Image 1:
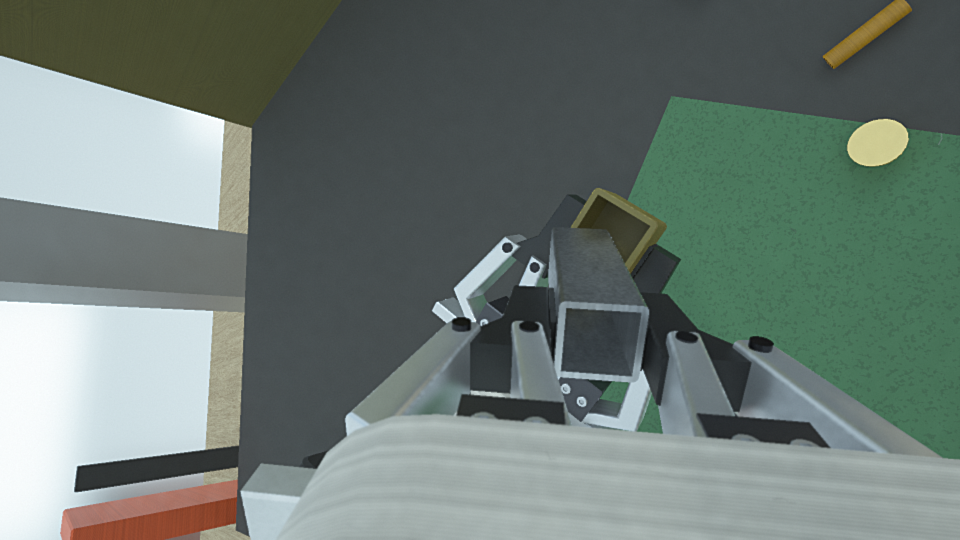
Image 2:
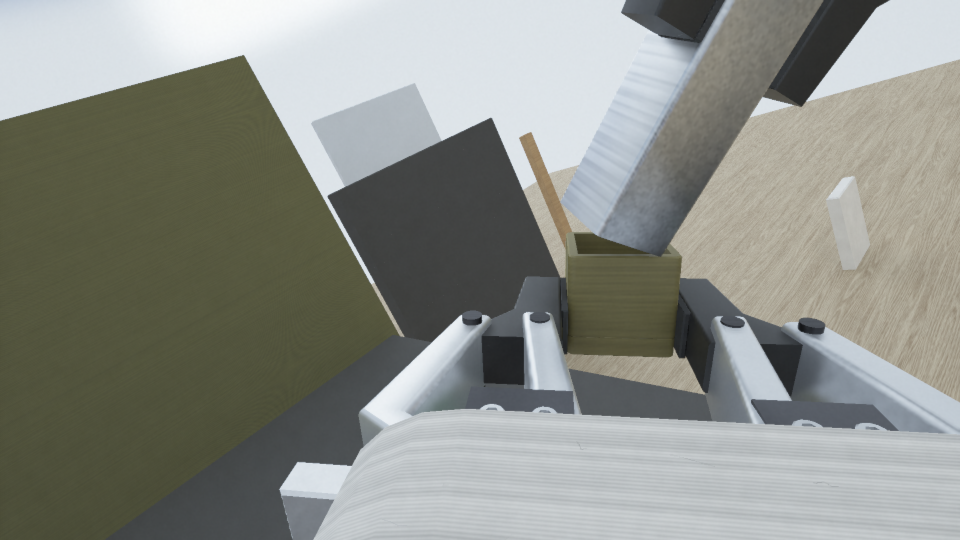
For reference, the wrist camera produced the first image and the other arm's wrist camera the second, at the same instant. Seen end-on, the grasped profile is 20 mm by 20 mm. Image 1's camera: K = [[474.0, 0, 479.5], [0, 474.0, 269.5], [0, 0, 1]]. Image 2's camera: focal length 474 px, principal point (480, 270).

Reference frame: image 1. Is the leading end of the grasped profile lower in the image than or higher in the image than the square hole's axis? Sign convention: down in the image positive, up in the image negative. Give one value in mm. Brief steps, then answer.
Tip at (577, 255), square hole at (606, 235)
Gap along the axis ≈ 6.2 mm
Pushed straight in, it lands at (582, 254)
Its miss has a component of 18.8 px down in the image
Scale that way ≈ 2.72 px/mm
Offset = 18.8 / 2.72 = 6.9 mm
Answer: 6.9

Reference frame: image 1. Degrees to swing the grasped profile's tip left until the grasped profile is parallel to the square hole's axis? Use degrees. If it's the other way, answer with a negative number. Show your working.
Tip at (577, 255)
50 mm back along its center line: (592, 315)
If it were straight, that would be at (524, 262)
The difference has a component of 63.0 px right
At about 3.63 px/mm, that's 63.0 / 3.63 = 17.4 mm
Its tail end leans asin(17.4 / 50) = 20° that way, so its tip points left
Answer: -20

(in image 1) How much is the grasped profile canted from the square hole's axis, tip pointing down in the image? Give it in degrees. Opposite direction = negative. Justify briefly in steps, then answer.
Tip at (577, 255)
50 mm back along its center line: (592, 315)
If it were straight, that would be at (524, 262)
The difference has a component of 51.0 px down in the image
At about 3.75 px/mm, that's 51.0 / 3.75 = 13.6 mm
Its tail end leans asin(13.6 / 50) = 16° that way, so its tip points up in the image
Answer: -16

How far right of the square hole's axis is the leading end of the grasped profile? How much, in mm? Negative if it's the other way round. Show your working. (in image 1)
Tip at (577, 255), square hole at (606, 235)
Gap along the axis ≈ 6.2 mm
Pushed straight in, it lands at (582, 254)
Its miss has a component of 23.7 px left
Scale that way ≈ 2.71 px/mm
Offset = 23.7 / 2.71 = 8.7 mm
Answer: -8.7

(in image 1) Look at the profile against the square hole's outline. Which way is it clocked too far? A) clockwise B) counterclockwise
B

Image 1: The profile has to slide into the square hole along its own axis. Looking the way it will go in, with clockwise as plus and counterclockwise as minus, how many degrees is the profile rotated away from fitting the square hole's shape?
-26°
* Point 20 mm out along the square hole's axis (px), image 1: (592, 236)
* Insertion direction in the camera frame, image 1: [0.47, -0.07, 0.88]
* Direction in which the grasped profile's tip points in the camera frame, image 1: [0.11, -0.34, 0.93]
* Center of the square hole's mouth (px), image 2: (618, 242)
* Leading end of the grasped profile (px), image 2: (609, 228)
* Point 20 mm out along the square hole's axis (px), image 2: (622, 165)
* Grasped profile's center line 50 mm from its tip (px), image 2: (734, 8)
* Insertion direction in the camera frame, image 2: [0.04, 0.95, 0.30]
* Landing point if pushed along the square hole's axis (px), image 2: (608, 253)

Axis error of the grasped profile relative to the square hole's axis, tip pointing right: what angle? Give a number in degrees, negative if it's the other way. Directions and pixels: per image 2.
-26

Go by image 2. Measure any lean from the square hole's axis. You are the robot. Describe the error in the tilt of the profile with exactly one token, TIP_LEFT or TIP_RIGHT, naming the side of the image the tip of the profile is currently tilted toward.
TIP_LEFT
